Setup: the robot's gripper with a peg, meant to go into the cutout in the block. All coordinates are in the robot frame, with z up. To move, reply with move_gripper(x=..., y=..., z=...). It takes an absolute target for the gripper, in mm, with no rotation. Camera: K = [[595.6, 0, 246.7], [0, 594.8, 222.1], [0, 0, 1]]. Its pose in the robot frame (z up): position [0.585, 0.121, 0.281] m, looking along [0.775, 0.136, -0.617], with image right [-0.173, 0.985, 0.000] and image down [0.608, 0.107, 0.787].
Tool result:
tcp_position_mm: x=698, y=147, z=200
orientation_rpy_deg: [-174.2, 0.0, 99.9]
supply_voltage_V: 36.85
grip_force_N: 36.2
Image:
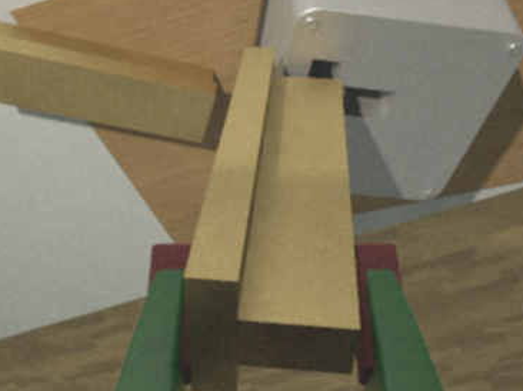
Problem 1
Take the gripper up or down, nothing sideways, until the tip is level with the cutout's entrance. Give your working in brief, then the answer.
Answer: Now at x=698, y=147, z=200
Move by x=0, y=0, z=-6
x: 698 + 0 = 698
y: 147 + 0 = 147
z: 200 - 6 = 194
=> move_gripper(x=698, y=147, z=194)
